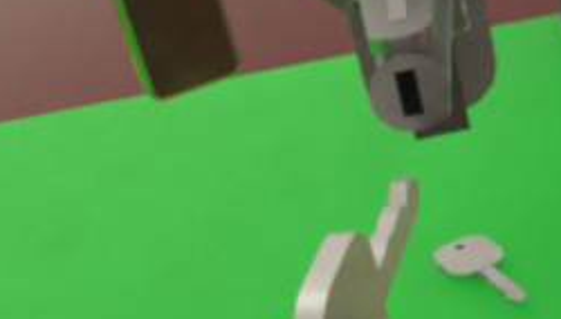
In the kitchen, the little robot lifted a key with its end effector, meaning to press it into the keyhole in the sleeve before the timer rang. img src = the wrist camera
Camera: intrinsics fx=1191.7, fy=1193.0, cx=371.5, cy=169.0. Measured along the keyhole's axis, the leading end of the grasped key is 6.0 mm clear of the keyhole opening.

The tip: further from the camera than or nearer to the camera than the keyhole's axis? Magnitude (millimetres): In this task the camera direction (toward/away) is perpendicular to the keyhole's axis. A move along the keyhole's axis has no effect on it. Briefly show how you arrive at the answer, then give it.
Tip at (410, 183), keyhole at (409, 93)
Gap along the axis ≈ 6.0 mm
Pushed straight in, it lands at (409, 167)
Its miss has a component of 74.7 px further from the camera
Scale that way ≈ 5.6 px/mm
Offset = 74.7 / 5.6 = 13.3 mm
Final answer: Further, 13.3 mm
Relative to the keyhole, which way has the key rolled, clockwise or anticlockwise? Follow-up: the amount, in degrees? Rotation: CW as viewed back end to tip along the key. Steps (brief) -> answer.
Across its tip, its midline runs from (402, 183) to (418, 183)
Matched to the keyhole, that would run from (402, 184) to (418, 182)
So it's rolled about 2° clockwise
Final answer: Clockwise, 2 degrees
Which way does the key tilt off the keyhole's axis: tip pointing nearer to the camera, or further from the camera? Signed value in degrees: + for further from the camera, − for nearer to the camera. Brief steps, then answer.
Tip at (410, 183)
30 mm back along its center line: (368, 290)
If it were straight, that would be at (416, 275)
The difference has a component of 14.9 px further from the camera
At about 6.19 px/mm, that's 14.9 / 6.19 = 2.4 mm
Its back end leans asin(2.4 / 30) = 5° that way, so its tip points nearer to the camera
Final answer: -5
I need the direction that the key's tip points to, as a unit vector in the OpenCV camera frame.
[0.22, -0.49, 0.84]
